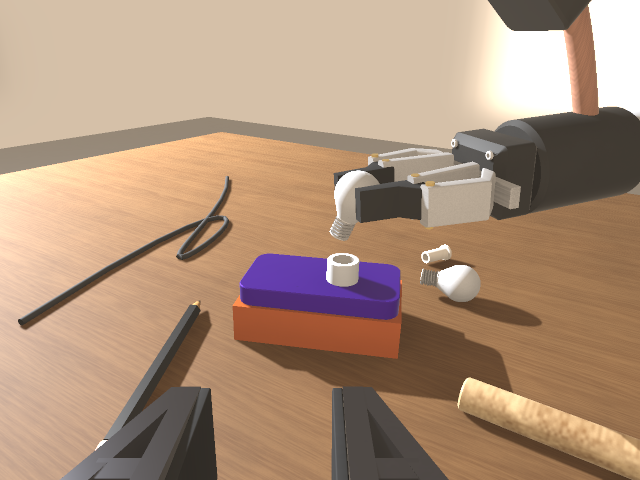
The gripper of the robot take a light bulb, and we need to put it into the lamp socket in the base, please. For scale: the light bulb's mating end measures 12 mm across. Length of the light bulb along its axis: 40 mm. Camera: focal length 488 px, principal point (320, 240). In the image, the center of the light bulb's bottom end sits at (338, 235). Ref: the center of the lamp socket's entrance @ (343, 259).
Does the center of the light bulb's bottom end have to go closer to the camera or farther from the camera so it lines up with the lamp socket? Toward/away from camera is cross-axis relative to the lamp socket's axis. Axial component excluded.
Farther

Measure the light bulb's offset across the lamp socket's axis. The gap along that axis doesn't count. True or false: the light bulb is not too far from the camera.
True

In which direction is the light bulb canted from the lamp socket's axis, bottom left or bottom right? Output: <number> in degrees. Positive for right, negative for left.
-21

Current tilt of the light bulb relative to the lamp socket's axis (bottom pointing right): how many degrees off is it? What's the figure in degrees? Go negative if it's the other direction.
-21

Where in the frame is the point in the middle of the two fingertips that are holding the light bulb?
(346, 196)

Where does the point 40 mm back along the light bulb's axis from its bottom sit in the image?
(367, 174)

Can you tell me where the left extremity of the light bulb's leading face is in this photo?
(329, 231)

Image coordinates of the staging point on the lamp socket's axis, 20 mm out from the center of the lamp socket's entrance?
(344, 227)

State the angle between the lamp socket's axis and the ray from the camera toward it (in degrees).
66°

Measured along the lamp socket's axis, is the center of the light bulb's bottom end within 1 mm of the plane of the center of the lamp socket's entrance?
No

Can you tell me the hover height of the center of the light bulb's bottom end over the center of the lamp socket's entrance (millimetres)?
16.2 mm

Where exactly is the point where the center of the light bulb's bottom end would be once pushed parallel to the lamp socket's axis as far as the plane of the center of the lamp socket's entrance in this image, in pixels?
(337, 260)

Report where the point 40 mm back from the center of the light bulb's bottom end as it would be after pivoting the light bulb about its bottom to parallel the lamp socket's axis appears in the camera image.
(341, 166)

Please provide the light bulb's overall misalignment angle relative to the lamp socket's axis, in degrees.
21°

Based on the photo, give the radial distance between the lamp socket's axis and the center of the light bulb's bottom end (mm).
4.1 mm
